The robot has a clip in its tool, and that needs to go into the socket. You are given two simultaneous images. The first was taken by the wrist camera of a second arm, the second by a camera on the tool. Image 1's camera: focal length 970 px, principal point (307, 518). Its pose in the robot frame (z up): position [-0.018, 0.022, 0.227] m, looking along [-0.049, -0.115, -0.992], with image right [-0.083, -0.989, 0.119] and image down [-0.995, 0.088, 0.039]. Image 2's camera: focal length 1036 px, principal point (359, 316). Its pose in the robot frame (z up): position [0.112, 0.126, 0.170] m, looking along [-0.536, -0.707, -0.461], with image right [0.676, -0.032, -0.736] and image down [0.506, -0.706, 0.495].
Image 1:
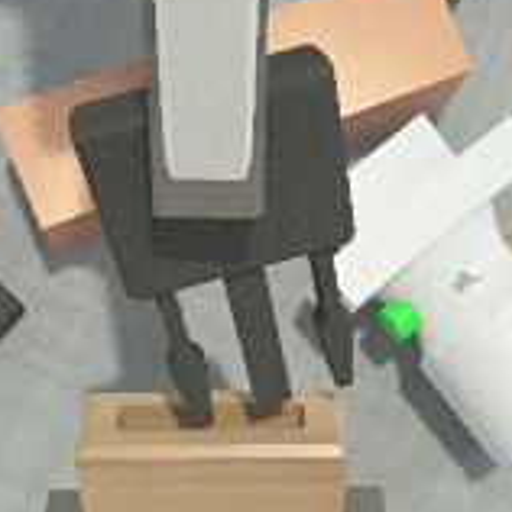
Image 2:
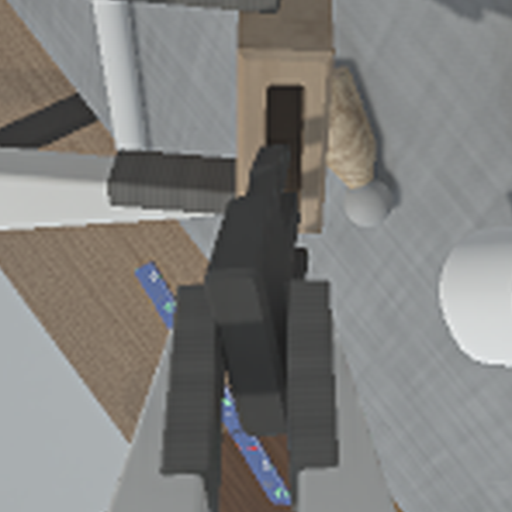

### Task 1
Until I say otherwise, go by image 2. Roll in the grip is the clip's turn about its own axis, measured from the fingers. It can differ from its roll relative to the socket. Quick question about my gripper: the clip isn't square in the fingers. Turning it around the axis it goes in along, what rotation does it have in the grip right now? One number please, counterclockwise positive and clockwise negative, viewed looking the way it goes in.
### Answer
7°
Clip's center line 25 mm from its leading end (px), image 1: (237, 249)
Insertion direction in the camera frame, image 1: [-0.01, 0.74, 0.67]
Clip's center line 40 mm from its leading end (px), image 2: (255, 334)

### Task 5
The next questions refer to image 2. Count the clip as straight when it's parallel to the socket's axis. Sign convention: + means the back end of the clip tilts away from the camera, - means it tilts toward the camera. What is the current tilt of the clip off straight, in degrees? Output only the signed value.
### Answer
-10

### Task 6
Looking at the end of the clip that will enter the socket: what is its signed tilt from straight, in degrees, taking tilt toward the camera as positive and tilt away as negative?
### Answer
-10°
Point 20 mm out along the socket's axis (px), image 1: (203, 296)
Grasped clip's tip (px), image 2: (284, 204)
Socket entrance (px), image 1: (211, 416)
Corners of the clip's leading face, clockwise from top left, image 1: (191, 405), (344, 362), (354, 384), (197, 428)
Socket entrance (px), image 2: (284, 152)
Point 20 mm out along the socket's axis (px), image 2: (284, 224)
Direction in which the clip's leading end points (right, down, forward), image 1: [0.15, 0.65, 0.74]

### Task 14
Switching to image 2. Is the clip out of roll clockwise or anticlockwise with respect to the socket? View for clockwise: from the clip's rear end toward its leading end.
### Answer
Anticlockwise

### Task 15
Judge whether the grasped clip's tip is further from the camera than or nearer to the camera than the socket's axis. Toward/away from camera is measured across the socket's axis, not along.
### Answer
Further

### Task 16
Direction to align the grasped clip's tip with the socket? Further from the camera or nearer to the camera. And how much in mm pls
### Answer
Nearer, 9.1 mm
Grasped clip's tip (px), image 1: (272, 395)
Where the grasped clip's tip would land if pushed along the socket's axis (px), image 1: (272, 414)
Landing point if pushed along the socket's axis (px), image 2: (284, 192)
